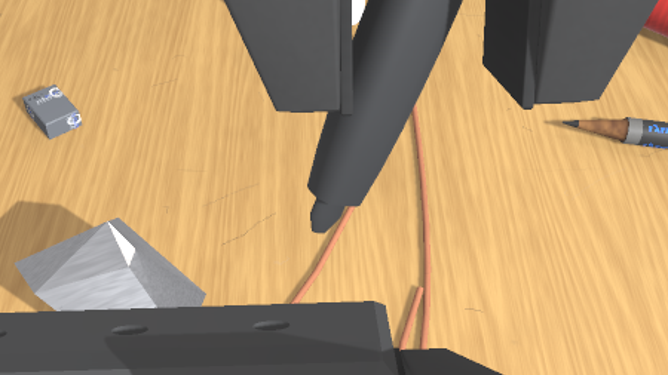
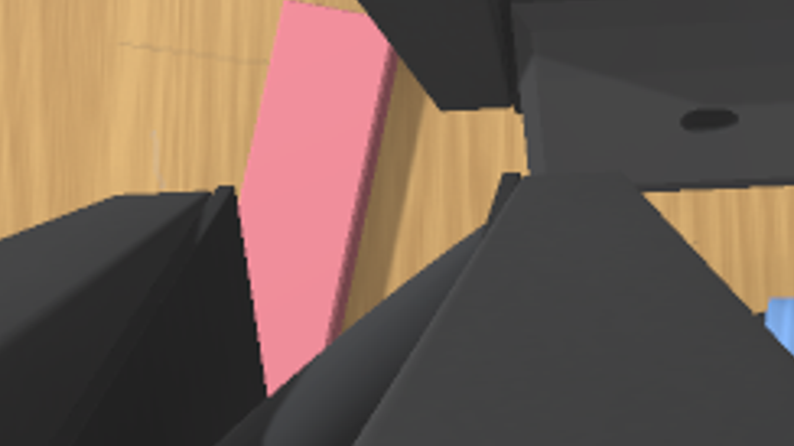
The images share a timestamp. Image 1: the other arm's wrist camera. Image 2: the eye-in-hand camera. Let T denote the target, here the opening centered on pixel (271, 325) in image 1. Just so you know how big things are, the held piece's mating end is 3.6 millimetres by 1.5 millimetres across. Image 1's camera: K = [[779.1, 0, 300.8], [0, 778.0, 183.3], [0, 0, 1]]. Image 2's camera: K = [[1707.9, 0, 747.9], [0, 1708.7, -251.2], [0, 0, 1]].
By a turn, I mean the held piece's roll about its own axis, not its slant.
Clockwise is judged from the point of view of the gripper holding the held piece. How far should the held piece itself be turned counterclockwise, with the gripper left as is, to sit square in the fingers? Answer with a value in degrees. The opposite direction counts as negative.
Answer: -25
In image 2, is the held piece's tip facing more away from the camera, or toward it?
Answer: Away
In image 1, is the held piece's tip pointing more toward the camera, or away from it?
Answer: Away
